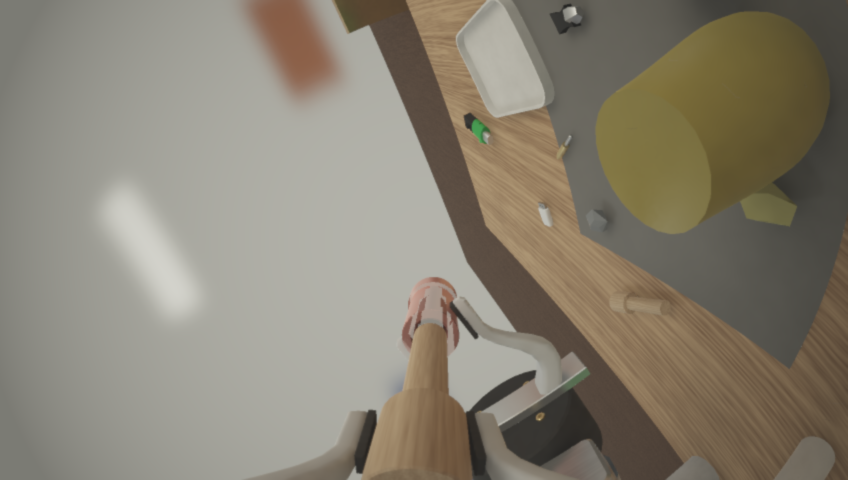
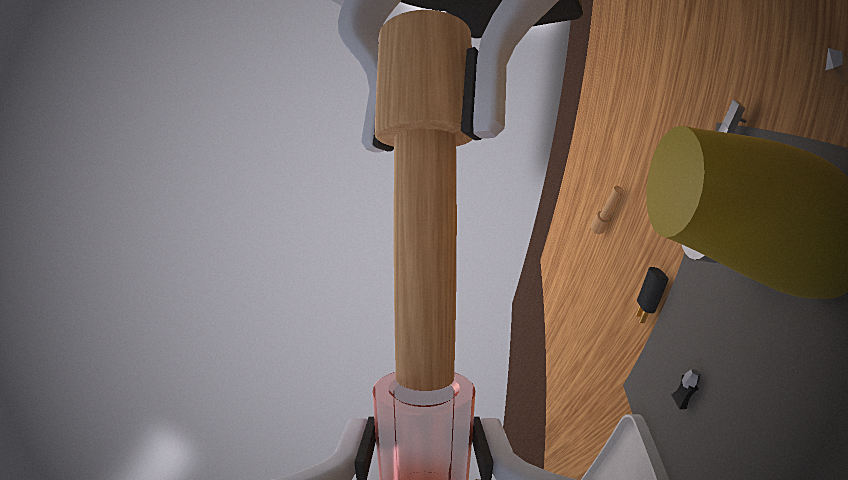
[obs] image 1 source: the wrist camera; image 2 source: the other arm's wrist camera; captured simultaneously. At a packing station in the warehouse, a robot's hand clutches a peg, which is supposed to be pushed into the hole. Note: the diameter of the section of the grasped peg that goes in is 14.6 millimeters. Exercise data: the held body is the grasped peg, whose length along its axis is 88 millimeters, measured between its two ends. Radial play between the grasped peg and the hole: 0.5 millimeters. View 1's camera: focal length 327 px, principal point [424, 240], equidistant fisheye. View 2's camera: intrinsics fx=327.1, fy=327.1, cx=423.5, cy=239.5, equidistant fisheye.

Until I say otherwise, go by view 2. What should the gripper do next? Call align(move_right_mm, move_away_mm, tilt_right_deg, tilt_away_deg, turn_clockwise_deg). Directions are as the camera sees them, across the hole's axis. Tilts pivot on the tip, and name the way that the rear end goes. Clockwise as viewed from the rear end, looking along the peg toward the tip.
align(-0.2, -0.3, 0, 0, 0)
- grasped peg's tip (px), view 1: [430, 338]
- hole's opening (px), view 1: [430, 336]
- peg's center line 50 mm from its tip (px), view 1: [424, 404]
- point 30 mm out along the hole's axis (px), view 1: [427, 369]
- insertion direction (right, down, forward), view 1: [0.05, -0.12, 0.99]
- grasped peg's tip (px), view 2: [424, 377]
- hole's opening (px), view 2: [423, 387]
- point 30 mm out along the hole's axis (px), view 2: [423, 270]
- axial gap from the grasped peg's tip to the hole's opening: 3 mm
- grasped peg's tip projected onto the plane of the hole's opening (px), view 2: [424, 387]
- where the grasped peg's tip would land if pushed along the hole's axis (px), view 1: [430, 335]
